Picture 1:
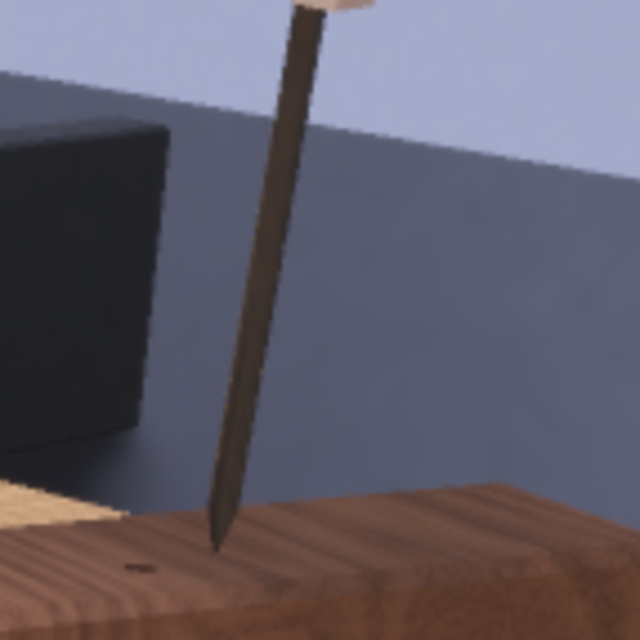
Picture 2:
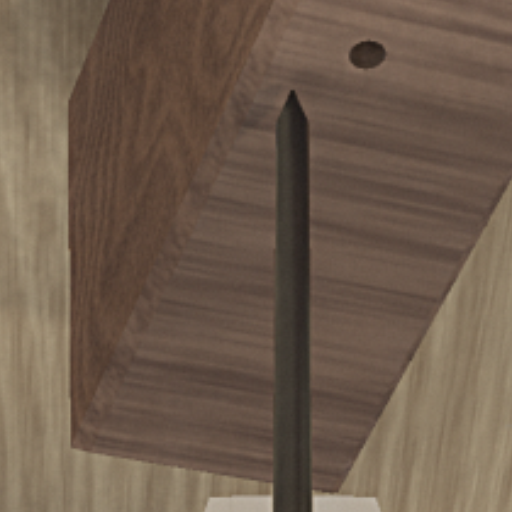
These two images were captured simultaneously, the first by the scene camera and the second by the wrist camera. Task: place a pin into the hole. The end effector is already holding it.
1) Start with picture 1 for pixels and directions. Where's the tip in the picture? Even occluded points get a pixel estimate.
(215, 553)
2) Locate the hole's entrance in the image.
(141, 568)
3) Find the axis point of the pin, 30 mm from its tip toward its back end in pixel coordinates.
(289, 124)
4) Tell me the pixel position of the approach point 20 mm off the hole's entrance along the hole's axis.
(172, 286)
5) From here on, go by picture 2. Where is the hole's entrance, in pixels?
(367, 54)
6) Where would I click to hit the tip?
(292, 91)
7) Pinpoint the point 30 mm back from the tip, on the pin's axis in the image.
(292, 430)
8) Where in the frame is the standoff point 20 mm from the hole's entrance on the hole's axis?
(400, 267)
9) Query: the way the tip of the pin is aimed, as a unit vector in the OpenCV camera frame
[0.00, -0.57, 0.82]
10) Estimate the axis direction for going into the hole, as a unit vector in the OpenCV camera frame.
[-0.08, -0.58, 0.81]
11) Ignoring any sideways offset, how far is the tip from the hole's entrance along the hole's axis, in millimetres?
2 mm
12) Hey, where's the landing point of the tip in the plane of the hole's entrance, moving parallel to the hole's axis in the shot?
(290, 72)
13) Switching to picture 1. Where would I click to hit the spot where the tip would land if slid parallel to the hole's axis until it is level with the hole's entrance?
(211, 580)
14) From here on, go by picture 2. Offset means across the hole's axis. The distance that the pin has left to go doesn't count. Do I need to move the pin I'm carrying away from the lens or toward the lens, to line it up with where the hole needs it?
I need to move it toward the lens.
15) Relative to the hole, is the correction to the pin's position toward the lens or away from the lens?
Toward the lens
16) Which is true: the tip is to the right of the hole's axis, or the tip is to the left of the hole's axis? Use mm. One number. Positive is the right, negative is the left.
-5
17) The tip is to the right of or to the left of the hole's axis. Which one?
Left
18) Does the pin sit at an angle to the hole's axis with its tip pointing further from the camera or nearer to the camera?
Further
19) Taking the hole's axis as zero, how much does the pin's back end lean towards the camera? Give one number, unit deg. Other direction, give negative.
+2
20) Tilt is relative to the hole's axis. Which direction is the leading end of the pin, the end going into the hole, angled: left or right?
right
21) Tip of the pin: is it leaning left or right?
Right.
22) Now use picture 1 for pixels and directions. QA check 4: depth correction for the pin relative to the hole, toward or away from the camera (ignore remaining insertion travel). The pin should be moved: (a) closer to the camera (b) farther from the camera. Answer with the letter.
b
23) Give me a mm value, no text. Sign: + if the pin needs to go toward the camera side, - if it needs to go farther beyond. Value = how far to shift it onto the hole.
-2
